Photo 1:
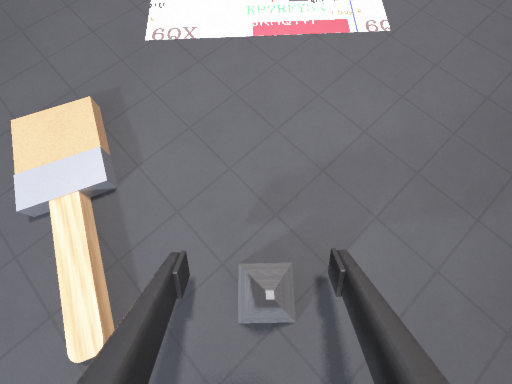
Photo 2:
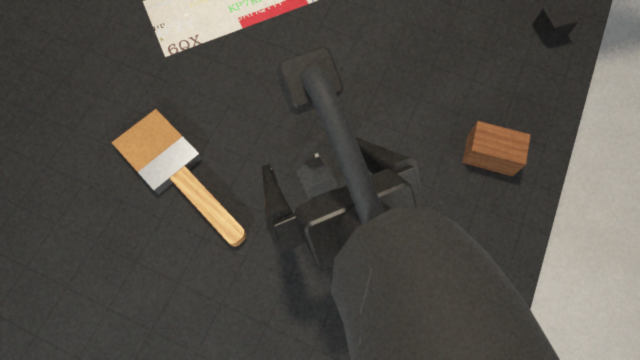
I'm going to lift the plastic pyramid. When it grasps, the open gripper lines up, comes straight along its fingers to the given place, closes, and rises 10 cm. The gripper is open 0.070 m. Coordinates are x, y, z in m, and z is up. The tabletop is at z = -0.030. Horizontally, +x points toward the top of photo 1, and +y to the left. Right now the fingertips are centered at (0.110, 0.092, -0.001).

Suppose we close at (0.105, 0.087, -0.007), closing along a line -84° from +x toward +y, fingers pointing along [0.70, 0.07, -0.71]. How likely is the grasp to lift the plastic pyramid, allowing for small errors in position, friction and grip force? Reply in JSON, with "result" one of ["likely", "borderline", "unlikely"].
{"result": "likely"}
